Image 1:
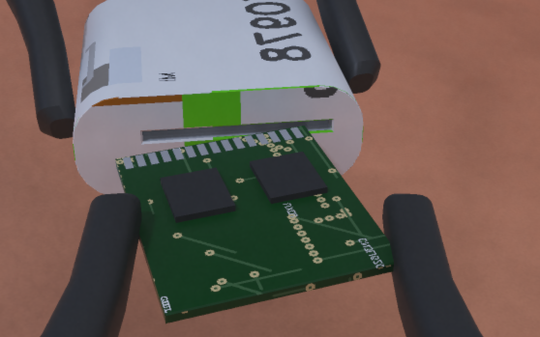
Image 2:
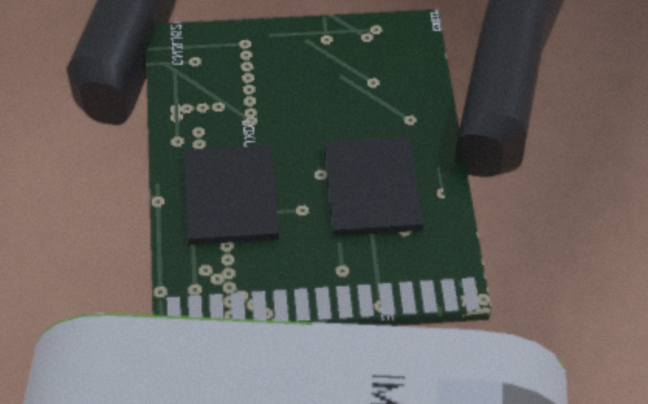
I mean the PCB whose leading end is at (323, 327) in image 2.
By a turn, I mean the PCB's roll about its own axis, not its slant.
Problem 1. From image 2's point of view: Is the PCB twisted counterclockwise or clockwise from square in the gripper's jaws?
Clockwise
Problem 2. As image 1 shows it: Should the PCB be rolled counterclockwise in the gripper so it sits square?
No
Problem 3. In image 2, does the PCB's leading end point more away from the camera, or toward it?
Toward
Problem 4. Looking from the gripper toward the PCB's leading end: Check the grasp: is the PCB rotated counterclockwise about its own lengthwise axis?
Yes
